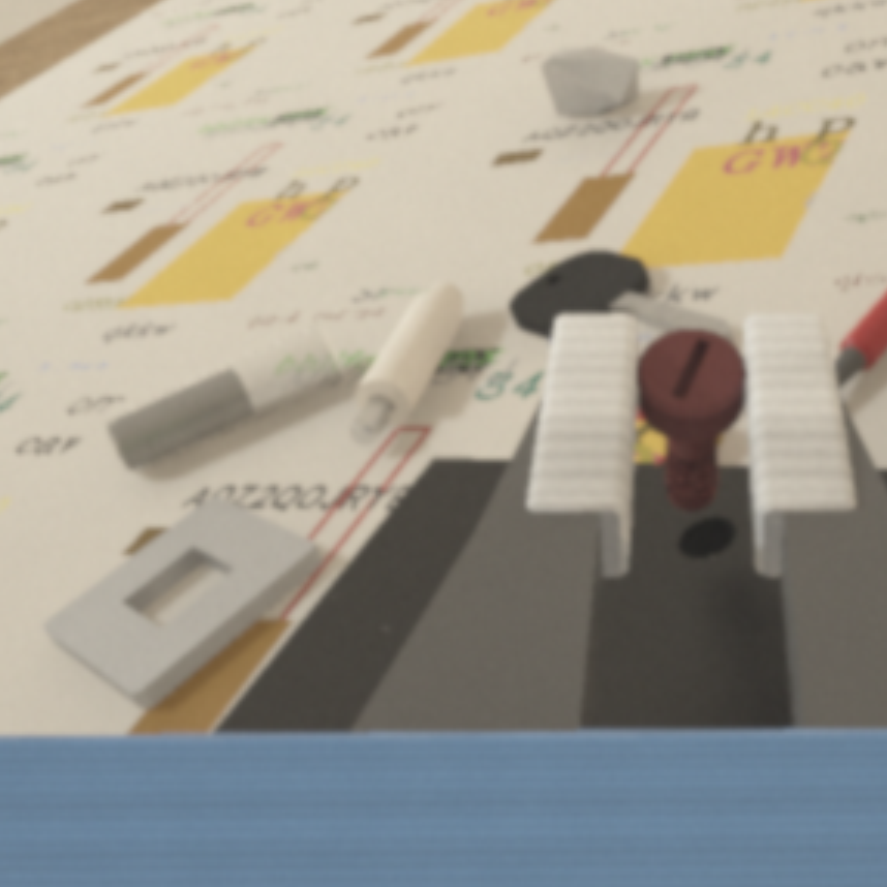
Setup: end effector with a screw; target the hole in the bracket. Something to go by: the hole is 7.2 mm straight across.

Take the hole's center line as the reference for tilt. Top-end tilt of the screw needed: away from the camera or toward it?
The top end needs tilting 24.3° away from the camera.
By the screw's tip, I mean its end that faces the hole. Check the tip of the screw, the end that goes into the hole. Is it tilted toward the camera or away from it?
Away from it
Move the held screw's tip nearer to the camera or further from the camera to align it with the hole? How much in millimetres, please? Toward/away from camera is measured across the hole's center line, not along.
0 mm
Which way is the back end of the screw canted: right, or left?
It's canted right.
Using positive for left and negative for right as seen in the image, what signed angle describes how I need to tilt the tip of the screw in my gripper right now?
-10.7°
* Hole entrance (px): (707, 537)
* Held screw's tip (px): (691, 490)
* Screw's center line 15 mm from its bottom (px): (691, 417)
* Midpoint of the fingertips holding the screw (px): (691, 345)
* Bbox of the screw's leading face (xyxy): [666, 469, 716, 512]
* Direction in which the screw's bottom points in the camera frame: [-0.01, 0.63, 0.78]
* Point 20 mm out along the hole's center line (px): (655, 404)
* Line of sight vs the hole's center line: 51.8 degrees
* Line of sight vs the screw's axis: 31.3 degrees
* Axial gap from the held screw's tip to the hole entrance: 7 mm
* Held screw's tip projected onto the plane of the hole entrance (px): (709, 537)
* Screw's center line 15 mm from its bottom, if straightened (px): (652, 387)
